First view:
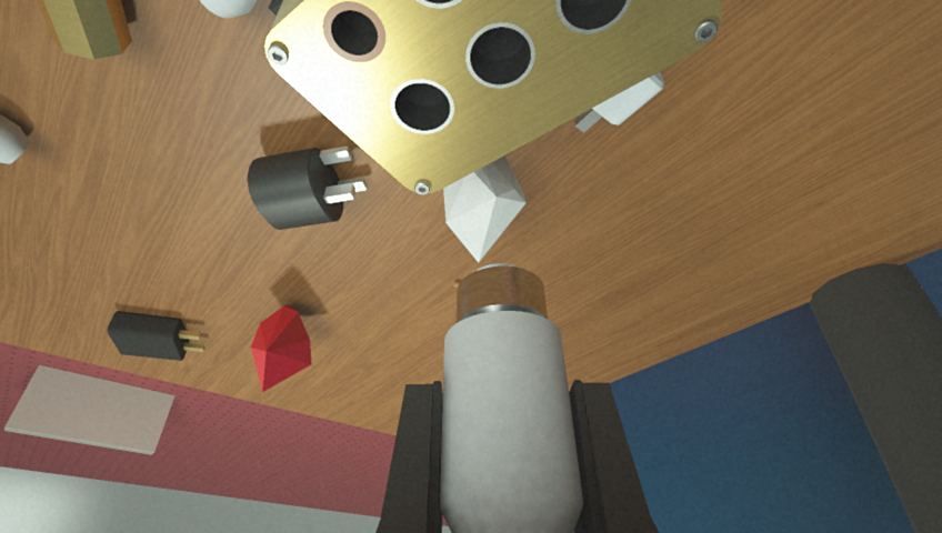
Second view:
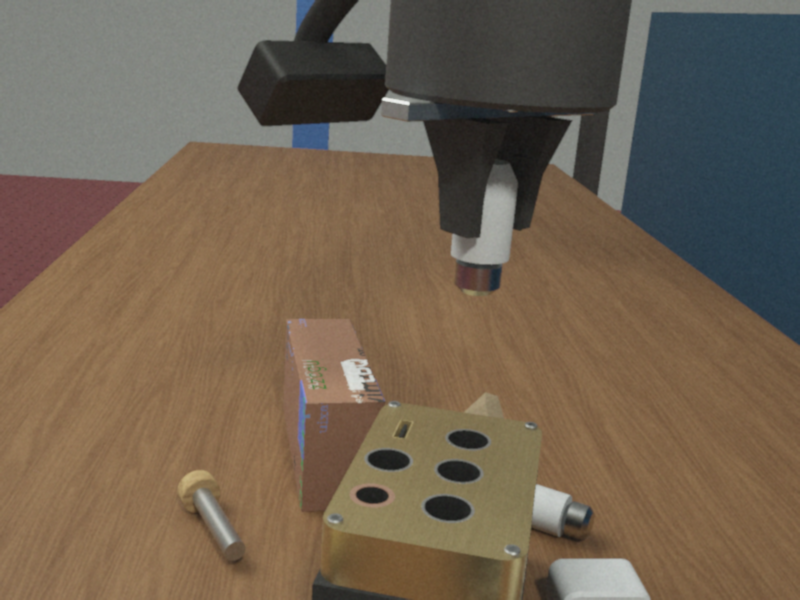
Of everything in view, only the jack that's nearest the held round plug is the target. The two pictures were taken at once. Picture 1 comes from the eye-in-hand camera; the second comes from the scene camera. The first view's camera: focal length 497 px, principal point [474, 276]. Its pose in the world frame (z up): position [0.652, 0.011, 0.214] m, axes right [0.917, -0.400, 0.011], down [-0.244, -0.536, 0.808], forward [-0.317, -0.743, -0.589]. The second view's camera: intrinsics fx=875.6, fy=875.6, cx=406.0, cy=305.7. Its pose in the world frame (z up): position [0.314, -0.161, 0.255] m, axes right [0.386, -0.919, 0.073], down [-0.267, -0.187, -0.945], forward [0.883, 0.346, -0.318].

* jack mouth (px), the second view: [458, 471]
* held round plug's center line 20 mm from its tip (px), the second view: [481, 240]
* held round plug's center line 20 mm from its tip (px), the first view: [504, 370]
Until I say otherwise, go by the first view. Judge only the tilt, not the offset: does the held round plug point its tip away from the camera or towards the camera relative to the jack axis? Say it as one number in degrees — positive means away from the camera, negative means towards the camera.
0
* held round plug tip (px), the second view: [476, 291]
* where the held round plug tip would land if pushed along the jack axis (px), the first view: [488, 64]
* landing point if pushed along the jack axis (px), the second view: [457, 475]
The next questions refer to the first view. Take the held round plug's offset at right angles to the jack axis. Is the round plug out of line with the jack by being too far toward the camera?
No
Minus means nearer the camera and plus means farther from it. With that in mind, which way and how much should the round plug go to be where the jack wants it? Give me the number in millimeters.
-1.9 mm
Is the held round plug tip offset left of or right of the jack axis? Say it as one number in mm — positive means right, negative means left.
-3.6
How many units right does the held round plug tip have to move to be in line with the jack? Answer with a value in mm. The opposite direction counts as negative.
3.6
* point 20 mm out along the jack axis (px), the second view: [463, 428]
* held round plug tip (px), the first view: [499, 281]
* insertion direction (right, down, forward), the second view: [-0.07, 0.95, 0.32]
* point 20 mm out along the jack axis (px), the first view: [503, 97]
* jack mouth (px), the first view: [500, 57]
